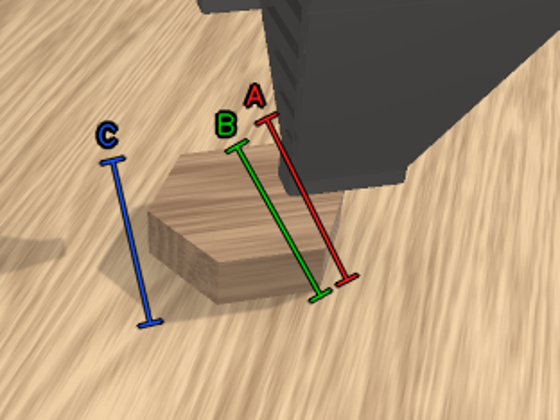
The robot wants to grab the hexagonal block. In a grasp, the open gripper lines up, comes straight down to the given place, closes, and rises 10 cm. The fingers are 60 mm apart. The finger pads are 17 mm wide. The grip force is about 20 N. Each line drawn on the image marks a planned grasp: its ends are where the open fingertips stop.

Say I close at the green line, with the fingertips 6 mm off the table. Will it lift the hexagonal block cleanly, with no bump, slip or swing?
Yes.
